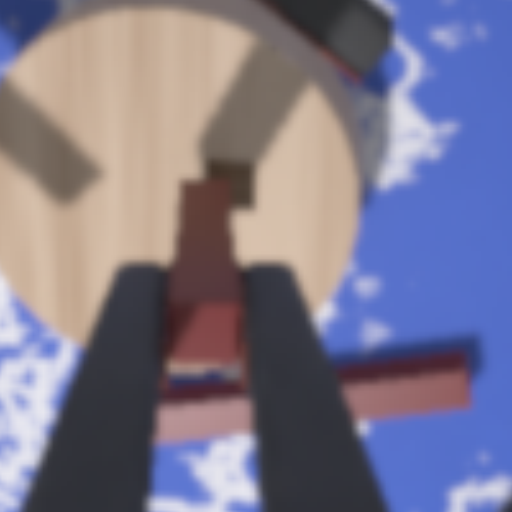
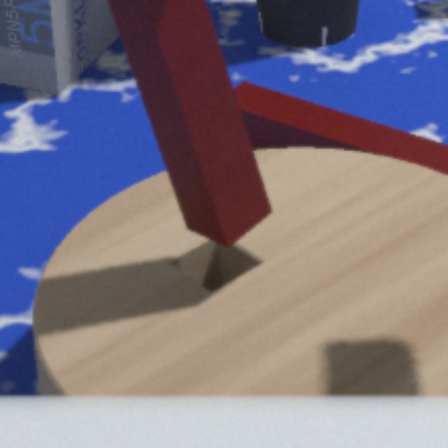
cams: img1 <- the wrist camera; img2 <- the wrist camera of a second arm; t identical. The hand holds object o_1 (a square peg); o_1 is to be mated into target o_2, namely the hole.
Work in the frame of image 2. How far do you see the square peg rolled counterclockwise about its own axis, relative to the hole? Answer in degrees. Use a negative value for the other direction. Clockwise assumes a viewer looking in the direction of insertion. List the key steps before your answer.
Across its leading end, its midline runs from [208, 240] to [252, 205]
Matched to the hole, that would run from [207, 240] to [252, 205]
So it's rolled about 2° counterclockwise
Final answer: 2
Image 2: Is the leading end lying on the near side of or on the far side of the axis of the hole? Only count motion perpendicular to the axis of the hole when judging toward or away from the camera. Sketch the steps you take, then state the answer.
Image 2: leading end at [230, 222], hole at [215, 260]
Image 1: leading end at [204, 203], hole at [229, 185]
Let g be the gap along the axis, d the offset away from image 2's camera, and s the offset to the right in image 2
s ≈ 2.2 mm
In image 2 it looks 4.6 mm out along the axis: 0.81 g + 0.59 d = 4.6
In image 1 it looks -2.8 mm across the axis (right is positive): 0.92 d - 0.39 s = -2.8
Solving: g = 7.2 mm, d = -2.1 mm
Final answer: near side
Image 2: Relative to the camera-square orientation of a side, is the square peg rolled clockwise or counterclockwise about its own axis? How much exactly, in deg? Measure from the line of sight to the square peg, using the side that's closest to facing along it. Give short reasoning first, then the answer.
Across its leading end, its midline runs from [208, 240] to [252, 205]
Square to the camera, that would run from [200, 232] to [260, 212]
So it's rolled about 33° counterclockwise
Final answer: counterclockwise, 33°
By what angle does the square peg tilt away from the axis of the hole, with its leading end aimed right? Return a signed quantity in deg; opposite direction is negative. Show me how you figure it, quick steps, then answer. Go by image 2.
Leading end at [230, 222]
30 mm back along its center line: [163, 20]
If it were straight, that would be at [220, 11]
The difference has a component of 58.3 px left
At about 8.43 px/mm, that's 58.3 / 8.43 = 6.9 mm
Its tail end leans asin(6.9 / 30) = 13° that way, so its leading end points right
Final answer: 13
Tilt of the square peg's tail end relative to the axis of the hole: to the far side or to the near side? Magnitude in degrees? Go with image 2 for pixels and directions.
0°
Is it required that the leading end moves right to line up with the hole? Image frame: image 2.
no
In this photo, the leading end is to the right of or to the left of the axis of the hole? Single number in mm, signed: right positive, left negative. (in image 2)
2.2
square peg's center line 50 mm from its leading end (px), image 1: [204, 299]
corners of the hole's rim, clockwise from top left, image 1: [204, 159], [256, 163], [254, 211], [203, 207]
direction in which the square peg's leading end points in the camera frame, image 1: [0.00, -0.27, 0.96]
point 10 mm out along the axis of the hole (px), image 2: [211, 195]
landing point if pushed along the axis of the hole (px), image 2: [232, 269]
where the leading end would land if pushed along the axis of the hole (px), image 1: [211, 186]
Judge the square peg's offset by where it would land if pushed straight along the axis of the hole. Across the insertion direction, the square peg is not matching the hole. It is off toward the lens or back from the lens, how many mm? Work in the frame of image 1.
Back from the lens, 1.2 mm.
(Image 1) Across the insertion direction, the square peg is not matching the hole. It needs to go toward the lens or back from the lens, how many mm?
Toward the lens, 1.2 mm.
